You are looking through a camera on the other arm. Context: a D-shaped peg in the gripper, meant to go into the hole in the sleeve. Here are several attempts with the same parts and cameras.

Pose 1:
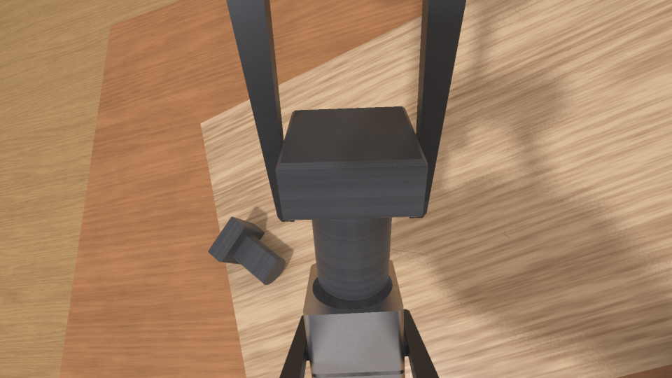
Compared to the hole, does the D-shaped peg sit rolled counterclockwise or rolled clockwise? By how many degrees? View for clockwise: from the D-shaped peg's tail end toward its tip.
0°
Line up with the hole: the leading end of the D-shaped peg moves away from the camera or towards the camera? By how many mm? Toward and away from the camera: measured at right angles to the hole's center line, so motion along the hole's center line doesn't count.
towards, 2.1 mm

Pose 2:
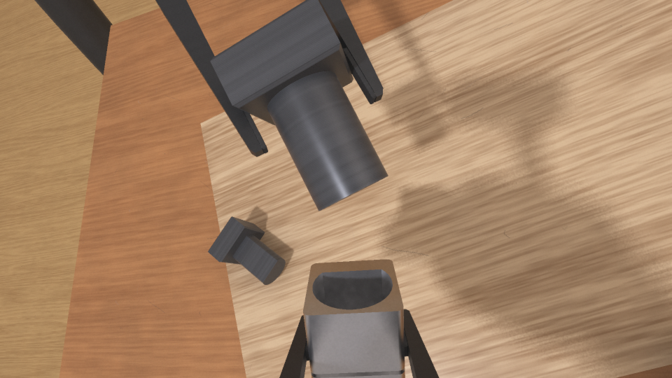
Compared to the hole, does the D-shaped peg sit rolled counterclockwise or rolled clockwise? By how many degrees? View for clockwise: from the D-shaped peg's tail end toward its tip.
clockwise, 2°
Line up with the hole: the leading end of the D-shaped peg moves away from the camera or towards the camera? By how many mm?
towards, 0.9 mm

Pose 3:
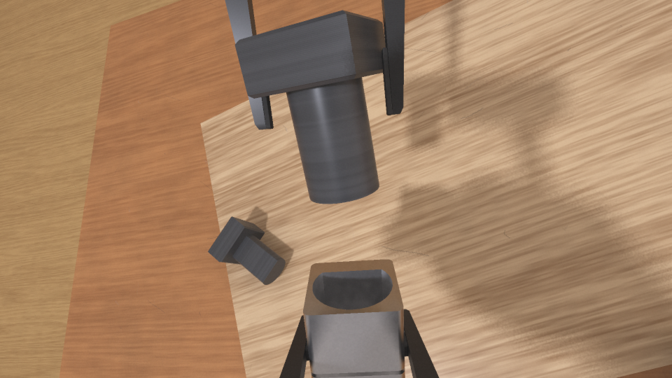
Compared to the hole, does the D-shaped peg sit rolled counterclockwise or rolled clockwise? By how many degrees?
clockwise, 21°
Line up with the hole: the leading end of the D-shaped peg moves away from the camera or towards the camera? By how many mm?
towards, 10.5 mm

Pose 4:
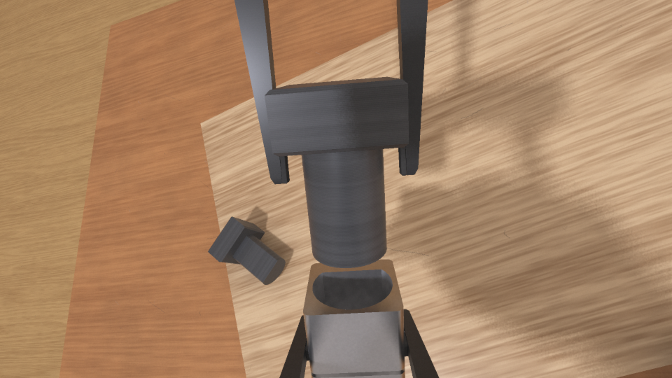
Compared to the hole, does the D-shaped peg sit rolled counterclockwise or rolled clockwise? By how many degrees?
0°
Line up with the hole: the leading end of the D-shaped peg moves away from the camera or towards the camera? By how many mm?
0.0 mm

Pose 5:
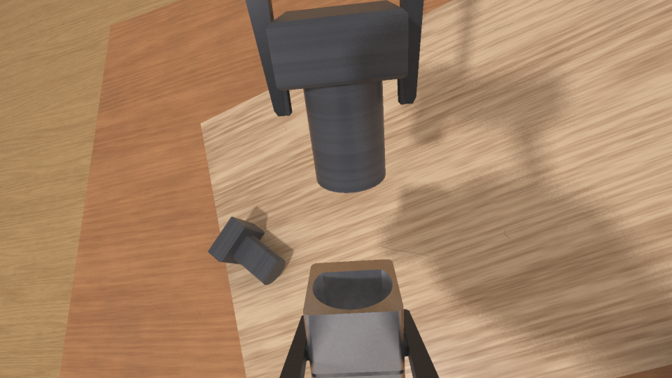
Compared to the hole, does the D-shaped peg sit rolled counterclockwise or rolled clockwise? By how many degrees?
0°
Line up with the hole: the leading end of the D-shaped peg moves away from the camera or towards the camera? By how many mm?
towards, 14.3 mm

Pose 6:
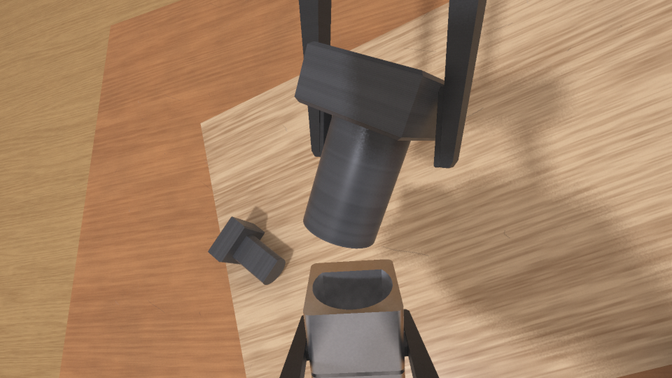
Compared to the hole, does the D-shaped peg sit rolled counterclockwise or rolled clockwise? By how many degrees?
clockwise, 34°
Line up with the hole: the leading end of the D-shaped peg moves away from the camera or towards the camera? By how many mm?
towards, 1.6 mm

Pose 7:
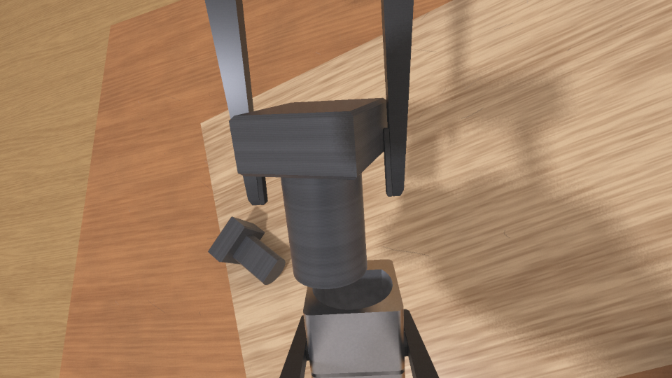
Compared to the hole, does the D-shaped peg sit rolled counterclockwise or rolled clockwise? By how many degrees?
clockwise, 19°
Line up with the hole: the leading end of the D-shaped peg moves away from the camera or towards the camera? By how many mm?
away, 0.8 mm

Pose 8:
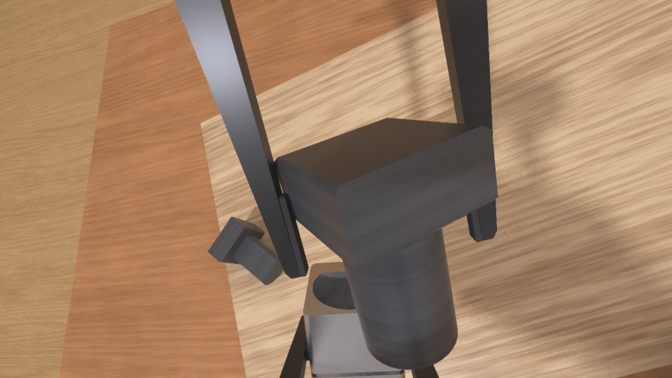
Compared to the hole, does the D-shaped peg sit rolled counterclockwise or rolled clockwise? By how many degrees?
counterclockwise, 28°
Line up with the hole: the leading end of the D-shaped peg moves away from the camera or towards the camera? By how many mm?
away, 22.6 mm
